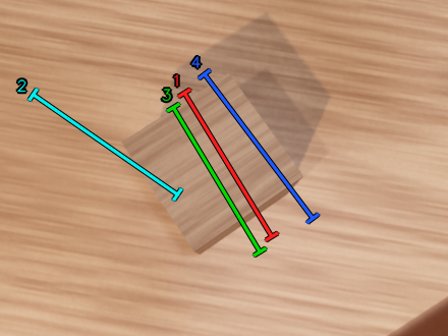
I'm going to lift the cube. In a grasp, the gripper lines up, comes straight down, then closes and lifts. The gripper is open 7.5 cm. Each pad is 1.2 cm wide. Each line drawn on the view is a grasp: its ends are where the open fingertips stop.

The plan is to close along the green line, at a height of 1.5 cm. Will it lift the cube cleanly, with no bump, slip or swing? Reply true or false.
true
